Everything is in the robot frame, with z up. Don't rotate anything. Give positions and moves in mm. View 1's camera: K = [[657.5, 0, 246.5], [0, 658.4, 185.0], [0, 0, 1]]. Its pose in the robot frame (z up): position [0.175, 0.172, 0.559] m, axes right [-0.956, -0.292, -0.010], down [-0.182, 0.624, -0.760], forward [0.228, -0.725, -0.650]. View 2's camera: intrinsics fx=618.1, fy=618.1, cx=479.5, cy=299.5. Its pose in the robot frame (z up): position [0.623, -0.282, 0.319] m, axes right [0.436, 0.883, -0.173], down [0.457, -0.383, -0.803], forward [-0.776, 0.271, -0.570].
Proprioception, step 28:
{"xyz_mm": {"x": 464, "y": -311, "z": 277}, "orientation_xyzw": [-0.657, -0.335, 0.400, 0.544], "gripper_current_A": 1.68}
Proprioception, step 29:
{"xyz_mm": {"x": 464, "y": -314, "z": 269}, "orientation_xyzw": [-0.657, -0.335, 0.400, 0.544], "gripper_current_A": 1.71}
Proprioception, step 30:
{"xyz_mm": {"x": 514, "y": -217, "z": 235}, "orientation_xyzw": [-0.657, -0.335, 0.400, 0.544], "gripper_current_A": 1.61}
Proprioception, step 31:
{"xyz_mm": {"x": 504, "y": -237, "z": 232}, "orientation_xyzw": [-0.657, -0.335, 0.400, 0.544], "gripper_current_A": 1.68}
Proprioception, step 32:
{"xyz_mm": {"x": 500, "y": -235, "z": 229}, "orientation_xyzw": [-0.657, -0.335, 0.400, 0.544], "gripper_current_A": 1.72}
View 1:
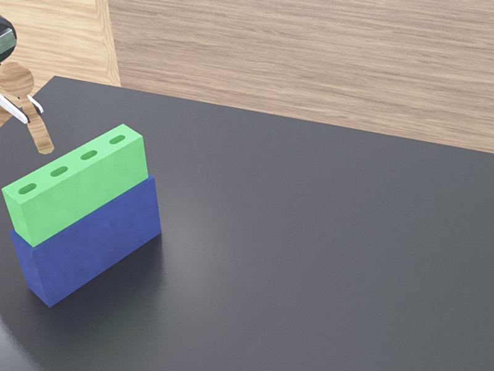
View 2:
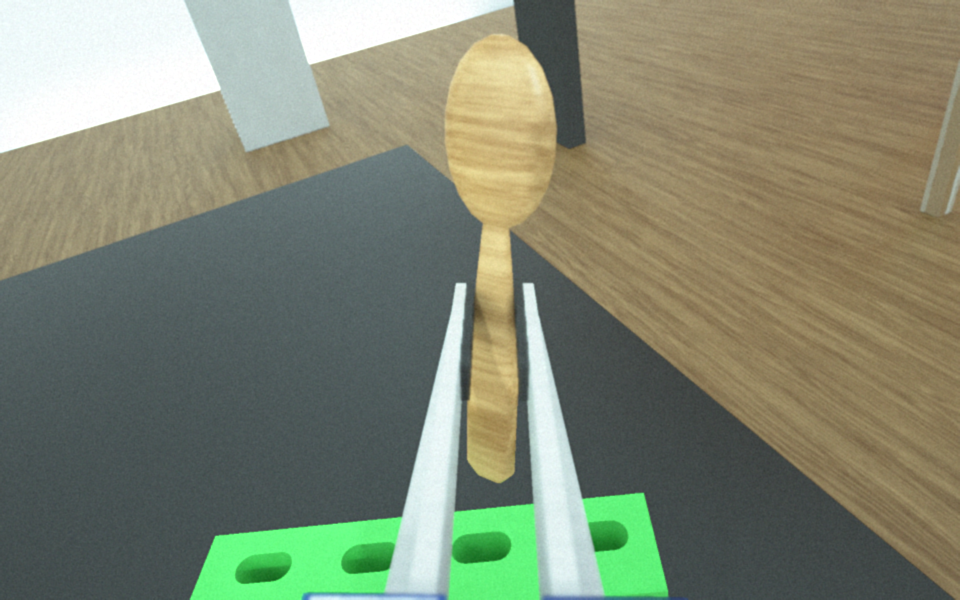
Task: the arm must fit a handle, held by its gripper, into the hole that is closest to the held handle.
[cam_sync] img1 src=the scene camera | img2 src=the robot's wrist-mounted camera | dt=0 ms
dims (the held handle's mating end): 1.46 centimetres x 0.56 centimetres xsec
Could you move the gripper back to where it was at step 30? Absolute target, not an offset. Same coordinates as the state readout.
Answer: {"x": 514, "y": -217, "z": 235}
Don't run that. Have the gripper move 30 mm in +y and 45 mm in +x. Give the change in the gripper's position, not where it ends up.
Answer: {"x": 45, "y": 30, "z": 0}
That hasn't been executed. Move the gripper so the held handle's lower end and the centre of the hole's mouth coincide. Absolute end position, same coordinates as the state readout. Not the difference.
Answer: {"x": 499, "y": -244, "z": 199}
